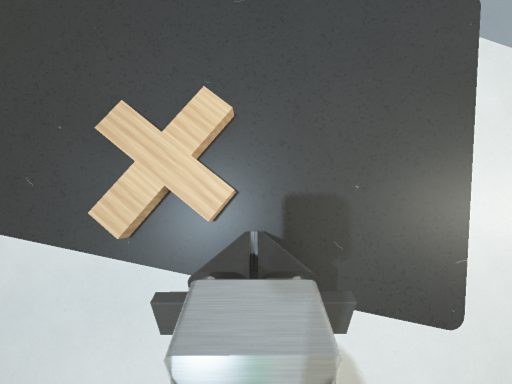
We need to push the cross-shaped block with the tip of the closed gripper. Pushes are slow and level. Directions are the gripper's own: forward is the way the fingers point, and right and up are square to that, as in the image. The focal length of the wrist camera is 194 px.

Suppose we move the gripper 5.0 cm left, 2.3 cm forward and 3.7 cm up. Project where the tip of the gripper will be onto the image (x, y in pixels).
[184, 177]

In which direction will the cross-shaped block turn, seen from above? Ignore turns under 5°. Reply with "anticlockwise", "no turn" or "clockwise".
no turn
